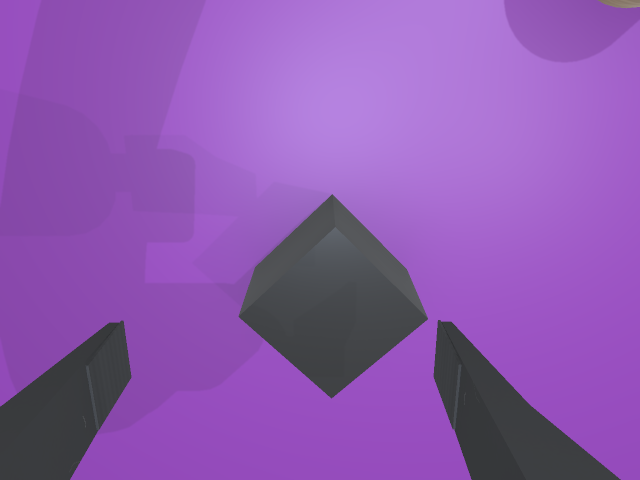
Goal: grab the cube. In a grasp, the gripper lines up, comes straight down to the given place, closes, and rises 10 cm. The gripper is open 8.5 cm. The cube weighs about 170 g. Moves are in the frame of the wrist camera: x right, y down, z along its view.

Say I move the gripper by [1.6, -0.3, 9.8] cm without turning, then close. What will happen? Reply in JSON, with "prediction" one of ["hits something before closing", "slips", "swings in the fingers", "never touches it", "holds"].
{"prediction": "holds"}

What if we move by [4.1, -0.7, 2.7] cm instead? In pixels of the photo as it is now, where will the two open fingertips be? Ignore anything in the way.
[283, 310] and [541, 310]

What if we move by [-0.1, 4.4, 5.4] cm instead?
[179, 434] and [401, 434]

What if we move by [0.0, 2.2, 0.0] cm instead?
[127, 427] and [435, 427]

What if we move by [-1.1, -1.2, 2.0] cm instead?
[117, 297] and [386, 296]

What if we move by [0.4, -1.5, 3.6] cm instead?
[179, 284] and [424, 283]

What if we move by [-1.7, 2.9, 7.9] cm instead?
[156, 378] and [353, 377]

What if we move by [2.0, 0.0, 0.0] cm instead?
[201, 349] and [509, 348]
